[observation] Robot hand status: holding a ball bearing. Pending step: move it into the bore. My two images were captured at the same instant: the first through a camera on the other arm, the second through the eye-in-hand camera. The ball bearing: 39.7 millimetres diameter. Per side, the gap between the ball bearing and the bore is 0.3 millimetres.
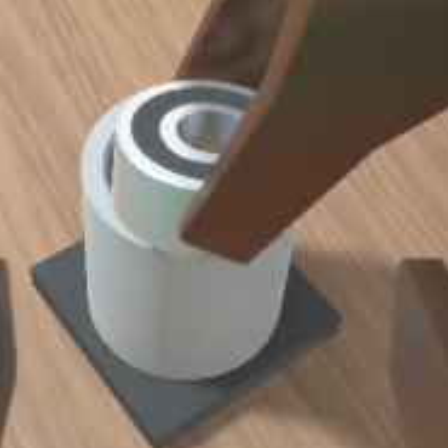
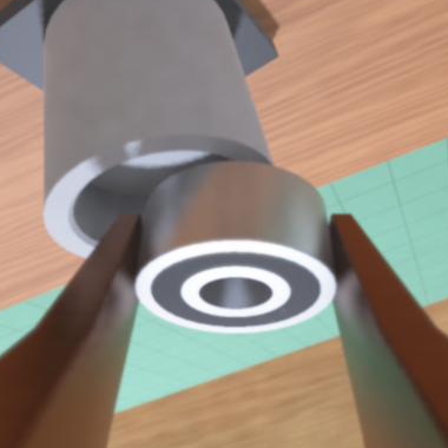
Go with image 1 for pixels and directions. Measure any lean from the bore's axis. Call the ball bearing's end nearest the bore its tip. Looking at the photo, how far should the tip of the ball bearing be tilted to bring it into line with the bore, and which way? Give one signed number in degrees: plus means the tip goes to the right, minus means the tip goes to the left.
2°

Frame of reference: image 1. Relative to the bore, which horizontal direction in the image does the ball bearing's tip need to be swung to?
Right

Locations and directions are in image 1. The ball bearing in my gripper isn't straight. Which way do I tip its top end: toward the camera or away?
Toward the camera.

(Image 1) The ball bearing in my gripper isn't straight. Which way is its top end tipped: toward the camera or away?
Away from the camera.

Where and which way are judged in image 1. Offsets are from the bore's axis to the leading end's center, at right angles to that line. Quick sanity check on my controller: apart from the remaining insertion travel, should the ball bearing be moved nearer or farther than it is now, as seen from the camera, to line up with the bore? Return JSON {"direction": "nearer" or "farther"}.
{"direction": "farther"}

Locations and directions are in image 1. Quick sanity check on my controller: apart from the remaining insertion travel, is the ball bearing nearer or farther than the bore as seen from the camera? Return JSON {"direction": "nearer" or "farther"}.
{"direction": "nearer"}
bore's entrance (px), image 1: (194, 164)
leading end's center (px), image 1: (202, 198)
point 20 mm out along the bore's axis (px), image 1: (198, 104)
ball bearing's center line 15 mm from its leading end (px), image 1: (210, 141)
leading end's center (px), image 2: (235, 218)
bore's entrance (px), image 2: (167, 210)
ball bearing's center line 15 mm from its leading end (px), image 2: (235, 281)
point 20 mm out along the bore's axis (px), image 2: (181, 294)
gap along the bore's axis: 5.8 mm
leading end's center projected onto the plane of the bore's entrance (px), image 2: (230, 197)
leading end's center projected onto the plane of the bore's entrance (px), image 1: (201, 214)

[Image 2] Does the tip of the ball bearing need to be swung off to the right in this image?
No.
